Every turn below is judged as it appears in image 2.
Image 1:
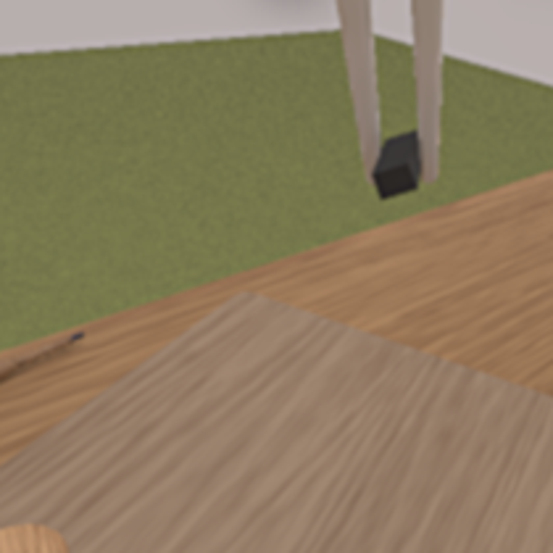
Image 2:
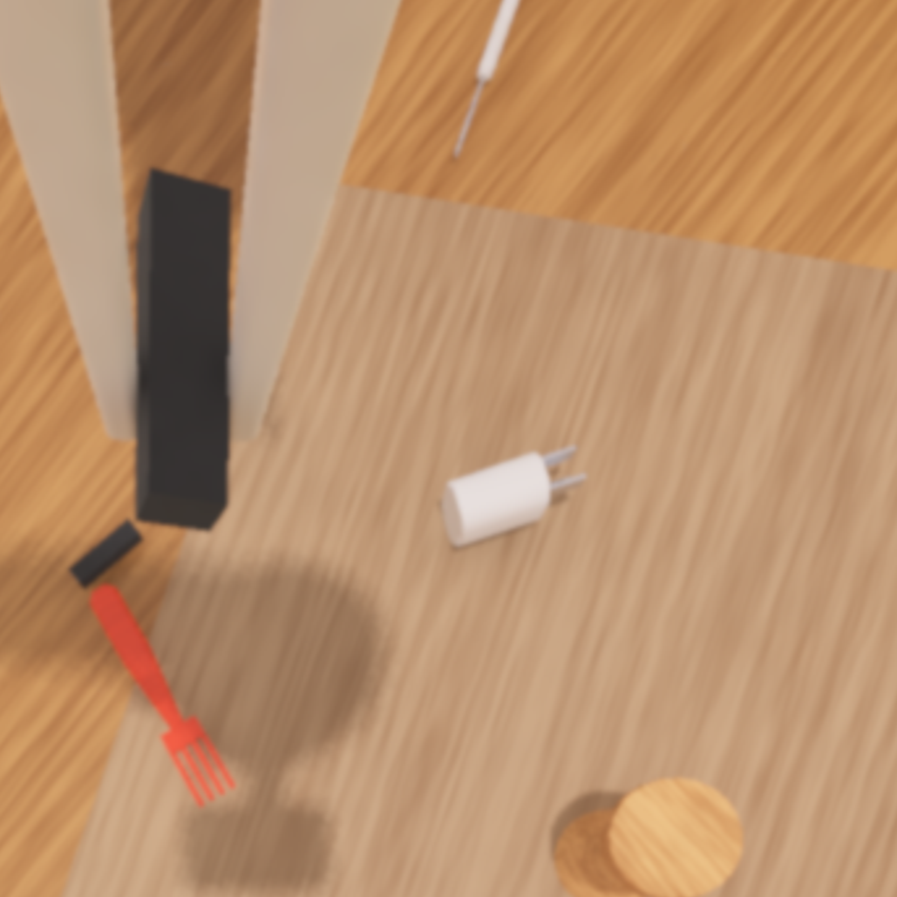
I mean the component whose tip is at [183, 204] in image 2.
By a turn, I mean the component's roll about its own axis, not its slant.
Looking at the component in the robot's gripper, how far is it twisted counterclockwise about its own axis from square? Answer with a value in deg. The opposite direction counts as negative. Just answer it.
-15
